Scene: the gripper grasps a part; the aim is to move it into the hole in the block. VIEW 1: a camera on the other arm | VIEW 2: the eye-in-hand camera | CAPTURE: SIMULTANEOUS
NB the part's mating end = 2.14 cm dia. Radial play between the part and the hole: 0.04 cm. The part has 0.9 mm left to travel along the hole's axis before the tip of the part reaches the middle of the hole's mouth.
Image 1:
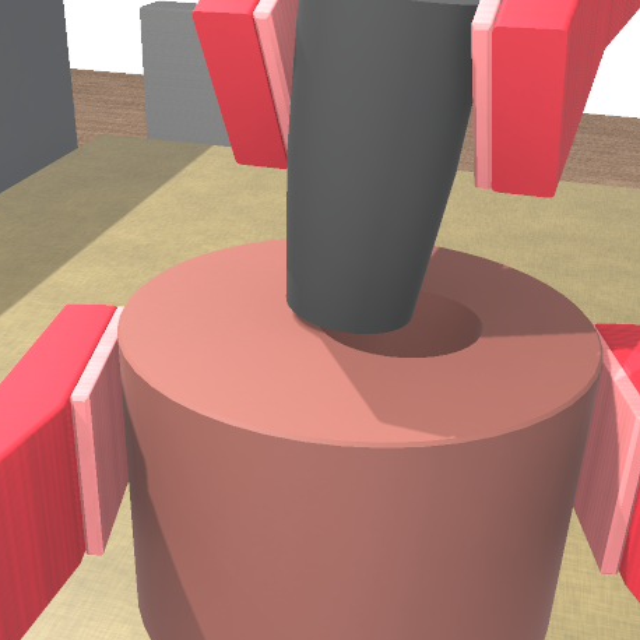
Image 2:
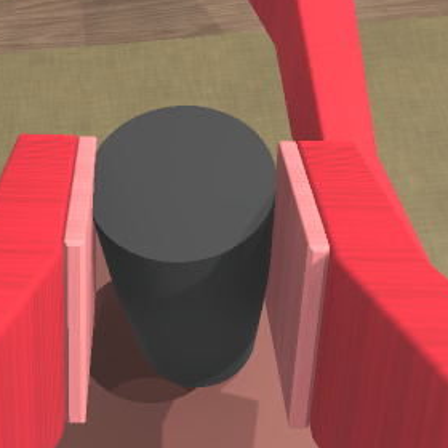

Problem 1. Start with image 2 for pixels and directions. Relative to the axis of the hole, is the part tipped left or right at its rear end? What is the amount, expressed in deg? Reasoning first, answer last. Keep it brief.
Tip at (197, 333)
30 mm back along its center line: (185, 227)
If it were straight, that would be at (207, 226)
The difference has a component of 21.3 px left
At about 7.87 px/mm, that's 21.3 / 7.87 = 2.7 mm
Its rear end leans asin(2.7 / 30) = 5° that way, so its tip points right
So: 5 degrees left

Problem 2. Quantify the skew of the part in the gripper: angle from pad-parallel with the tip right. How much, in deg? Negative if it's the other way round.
6

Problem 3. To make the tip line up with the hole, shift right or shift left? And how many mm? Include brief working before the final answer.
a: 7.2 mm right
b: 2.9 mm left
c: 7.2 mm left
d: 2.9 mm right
Tip at (197, 333), hole at (149, 334)
Gap along the axis ≈ 0.9 mm
Pushed straight in, it lands at (197, 336)
Its miss has a component of 47.5 px right
Scale that way ≈ 6.58 px/mm
Offset = 47.5 / 6.58 = 7.2 mm
So: c
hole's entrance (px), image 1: (399, 320)
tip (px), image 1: (349, 304)
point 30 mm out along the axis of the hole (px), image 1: (418, 91)
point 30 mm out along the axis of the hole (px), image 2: (150, 228)
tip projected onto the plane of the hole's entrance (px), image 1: (349, 310)

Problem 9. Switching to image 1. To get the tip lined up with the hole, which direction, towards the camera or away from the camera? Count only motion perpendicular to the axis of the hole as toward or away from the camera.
towards

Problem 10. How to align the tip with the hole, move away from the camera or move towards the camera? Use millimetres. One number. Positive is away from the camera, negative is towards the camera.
-2.1
